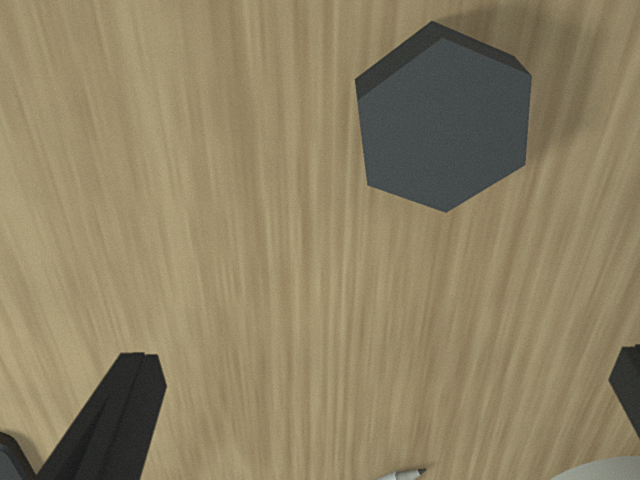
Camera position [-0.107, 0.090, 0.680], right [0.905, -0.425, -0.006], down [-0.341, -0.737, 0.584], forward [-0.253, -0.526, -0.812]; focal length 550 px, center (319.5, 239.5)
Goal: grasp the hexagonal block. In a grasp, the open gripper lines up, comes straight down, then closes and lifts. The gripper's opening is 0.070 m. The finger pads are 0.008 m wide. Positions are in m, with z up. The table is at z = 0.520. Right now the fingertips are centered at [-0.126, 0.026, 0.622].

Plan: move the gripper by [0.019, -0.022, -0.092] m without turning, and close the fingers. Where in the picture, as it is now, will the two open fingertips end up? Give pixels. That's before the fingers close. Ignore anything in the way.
[327, 163] and [559, 157]

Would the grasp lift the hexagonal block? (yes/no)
yes

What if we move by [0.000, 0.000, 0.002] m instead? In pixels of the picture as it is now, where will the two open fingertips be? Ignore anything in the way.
[160, 378] and [618, 371]

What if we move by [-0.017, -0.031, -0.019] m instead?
[200, 409] and [515, 405]

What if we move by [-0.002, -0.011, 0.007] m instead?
[182, 449] and [628, 444]

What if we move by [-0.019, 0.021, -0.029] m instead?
[49, 210] and [422, 202]
